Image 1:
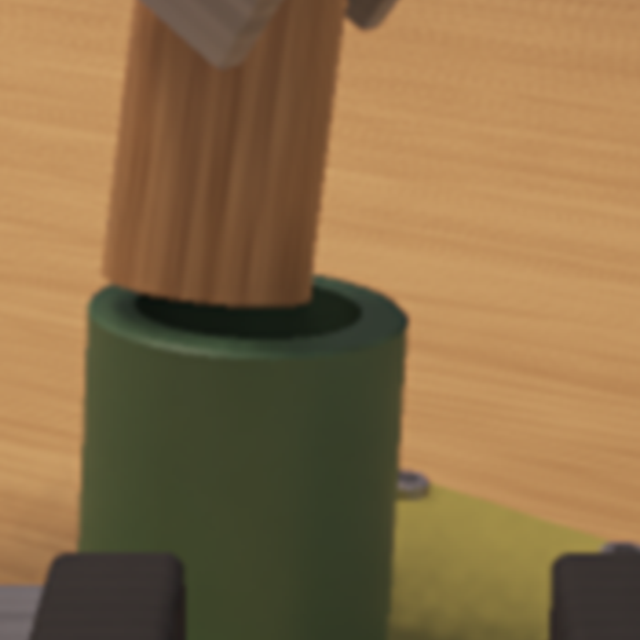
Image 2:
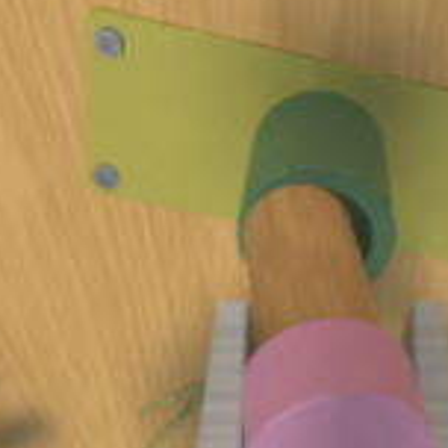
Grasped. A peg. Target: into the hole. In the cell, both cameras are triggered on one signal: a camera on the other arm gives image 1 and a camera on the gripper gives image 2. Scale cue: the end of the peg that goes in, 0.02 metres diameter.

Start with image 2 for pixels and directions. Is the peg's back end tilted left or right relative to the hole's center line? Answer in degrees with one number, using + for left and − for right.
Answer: -8
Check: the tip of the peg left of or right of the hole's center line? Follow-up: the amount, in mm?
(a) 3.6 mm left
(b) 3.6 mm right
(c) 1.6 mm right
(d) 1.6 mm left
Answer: a
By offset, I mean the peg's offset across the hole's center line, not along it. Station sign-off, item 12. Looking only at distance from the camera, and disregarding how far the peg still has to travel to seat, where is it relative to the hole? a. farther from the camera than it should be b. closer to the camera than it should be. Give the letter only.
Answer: b
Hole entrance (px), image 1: x=248, y=306
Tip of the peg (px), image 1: x=205, y=285
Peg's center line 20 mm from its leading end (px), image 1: x=231, y=77
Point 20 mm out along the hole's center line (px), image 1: x=259, y=102
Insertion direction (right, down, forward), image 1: [-0.06, 0.98, 0.18]
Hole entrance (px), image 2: x=316, y=239
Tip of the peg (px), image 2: x=297, y=233
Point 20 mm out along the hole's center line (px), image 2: x=314, y=302
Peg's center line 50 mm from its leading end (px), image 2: x=335, y=428
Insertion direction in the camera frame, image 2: [0.00, -0.66, 0.75]
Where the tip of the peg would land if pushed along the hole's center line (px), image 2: x=298, y=226
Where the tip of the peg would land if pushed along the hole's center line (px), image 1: x=204, y=309
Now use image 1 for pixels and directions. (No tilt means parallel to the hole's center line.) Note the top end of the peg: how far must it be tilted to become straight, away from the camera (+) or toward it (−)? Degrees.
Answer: -7°
